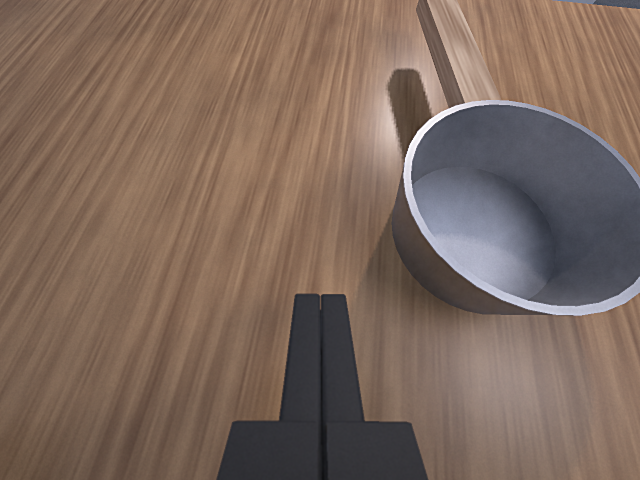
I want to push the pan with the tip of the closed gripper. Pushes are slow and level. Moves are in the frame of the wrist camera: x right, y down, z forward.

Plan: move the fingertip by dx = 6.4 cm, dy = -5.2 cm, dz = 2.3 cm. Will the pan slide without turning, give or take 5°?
No

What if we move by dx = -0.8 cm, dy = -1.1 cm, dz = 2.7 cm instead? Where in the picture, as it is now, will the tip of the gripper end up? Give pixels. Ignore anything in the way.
(305, 271)

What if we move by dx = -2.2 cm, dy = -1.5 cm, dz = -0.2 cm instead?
(268, 270)
